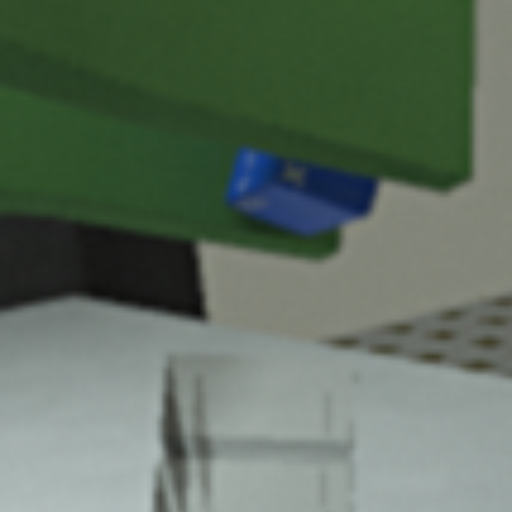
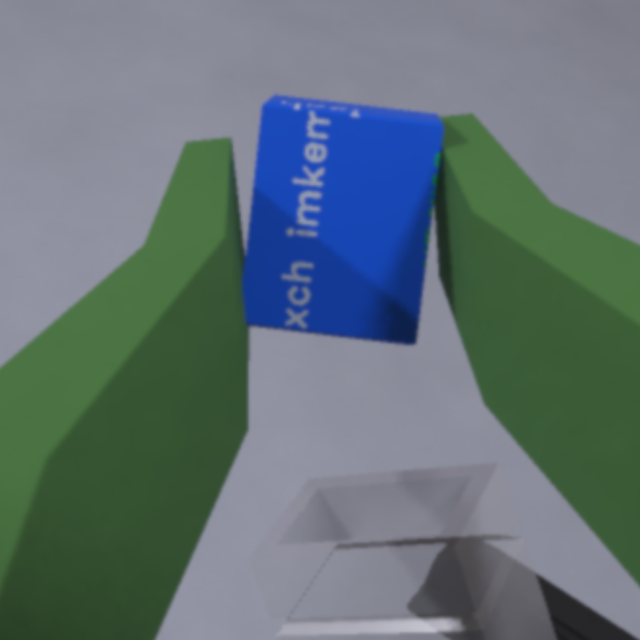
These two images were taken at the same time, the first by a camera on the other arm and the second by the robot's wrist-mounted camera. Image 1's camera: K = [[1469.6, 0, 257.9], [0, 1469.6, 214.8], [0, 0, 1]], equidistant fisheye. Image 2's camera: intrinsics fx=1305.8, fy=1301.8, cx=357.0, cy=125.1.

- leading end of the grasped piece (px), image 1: (292, 211)
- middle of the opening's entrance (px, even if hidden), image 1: (266, 417)
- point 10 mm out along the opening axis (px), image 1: (272, 316)
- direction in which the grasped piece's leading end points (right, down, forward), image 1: [-0.30, 0.94, -0.18]
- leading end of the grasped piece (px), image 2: (329, 324)
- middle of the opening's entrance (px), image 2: (375, 510)
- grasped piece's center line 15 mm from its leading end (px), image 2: (346, 178)
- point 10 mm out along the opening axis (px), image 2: (345, 424)
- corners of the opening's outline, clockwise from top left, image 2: (318, 488), (473, 475), (440, 534), (276, 544)
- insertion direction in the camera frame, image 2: [0.31, 0.93, 0.19]
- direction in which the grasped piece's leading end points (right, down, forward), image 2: [-0.12, 0.99, 0.10]
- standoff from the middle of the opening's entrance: 20.5 mm
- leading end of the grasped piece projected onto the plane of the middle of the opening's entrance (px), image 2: (390, 502)
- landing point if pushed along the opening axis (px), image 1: (281, 411)
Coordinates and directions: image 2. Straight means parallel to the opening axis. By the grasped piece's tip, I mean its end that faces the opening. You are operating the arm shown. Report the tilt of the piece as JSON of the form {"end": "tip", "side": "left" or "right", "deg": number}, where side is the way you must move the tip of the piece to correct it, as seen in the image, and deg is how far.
{"end": "tip", "side": "right", "deg": 25}
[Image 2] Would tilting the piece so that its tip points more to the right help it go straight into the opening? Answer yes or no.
yes
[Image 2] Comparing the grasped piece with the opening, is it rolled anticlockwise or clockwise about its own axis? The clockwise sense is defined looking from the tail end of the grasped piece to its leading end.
anticlockwise
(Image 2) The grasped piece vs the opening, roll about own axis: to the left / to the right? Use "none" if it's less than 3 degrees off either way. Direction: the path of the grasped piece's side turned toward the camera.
right
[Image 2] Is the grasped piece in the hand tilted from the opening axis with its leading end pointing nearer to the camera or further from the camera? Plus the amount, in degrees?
3 degrees nearer
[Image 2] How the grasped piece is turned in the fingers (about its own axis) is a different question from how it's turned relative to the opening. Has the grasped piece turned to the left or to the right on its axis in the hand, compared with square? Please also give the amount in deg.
5 degrees left
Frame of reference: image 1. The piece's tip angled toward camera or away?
away
